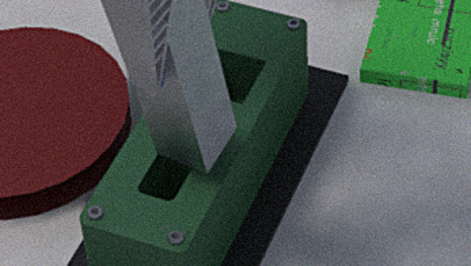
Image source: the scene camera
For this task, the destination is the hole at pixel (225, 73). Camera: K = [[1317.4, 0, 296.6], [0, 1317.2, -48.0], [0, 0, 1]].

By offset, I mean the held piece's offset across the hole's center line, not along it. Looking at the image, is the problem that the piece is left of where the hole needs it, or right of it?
It's left of it.
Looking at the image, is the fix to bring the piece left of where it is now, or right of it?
The fix is to bring it right.
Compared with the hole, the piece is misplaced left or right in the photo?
Left
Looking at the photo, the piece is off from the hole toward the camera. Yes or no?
Yes
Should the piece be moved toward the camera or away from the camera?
away from the camera
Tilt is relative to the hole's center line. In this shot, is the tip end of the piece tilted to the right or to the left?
It's tilted to the right.
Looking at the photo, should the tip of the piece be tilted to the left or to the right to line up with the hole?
To the left.
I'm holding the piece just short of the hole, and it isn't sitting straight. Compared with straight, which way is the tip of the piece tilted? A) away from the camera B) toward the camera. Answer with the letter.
A
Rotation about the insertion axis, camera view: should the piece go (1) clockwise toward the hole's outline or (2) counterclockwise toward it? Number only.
2
